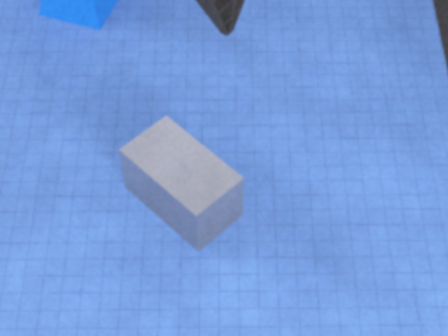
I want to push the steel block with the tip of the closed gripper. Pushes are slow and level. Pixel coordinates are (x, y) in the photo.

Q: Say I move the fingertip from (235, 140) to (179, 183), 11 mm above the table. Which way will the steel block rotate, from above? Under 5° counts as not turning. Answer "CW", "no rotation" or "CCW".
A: CCW
